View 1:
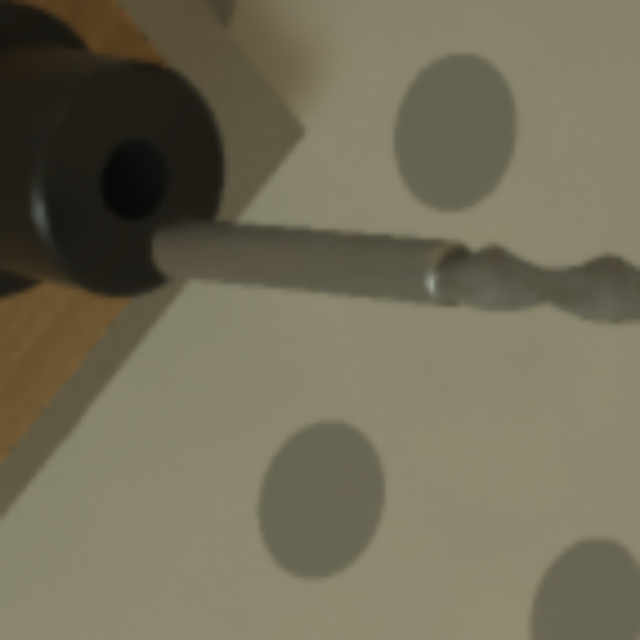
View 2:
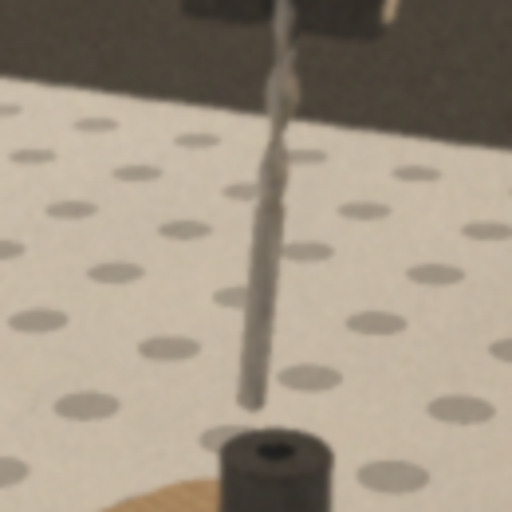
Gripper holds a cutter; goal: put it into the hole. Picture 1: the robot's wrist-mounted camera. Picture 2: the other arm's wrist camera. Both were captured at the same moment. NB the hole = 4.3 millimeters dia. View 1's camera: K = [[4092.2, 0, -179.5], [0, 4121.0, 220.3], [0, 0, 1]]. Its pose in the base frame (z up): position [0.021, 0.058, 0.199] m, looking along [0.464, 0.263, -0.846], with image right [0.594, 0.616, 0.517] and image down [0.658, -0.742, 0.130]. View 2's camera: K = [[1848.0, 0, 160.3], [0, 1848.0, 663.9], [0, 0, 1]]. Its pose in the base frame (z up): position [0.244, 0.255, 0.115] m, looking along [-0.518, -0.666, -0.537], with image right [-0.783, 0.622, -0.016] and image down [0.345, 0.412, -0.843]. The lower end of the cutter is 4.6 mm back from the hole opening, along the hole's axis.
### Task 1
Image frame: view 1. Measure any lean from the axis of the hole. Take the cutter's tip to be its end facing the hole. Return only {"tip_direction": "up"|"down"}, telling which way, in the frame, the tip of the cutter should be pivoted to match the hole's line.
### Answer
{"tip_direction": "up"}
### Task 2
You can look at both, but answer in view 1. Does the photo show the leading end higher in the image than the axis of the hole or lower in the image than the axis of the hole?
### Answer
Lower
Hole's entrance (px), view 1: [134, 180]
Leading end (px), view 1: [172, 247]
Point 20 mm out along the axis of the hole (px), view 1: [381, 232]
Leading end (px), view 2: [250, 405]
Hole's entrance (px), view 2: [276, 451]
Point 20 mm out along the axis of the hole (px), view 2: [279, 267]
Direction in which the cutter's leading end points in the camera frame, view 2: [-0.06, 0.83, 0.55]
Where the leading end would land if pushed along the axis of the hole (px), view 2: [250, 446]
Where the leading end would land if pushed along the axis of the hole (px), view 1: [119, 235]
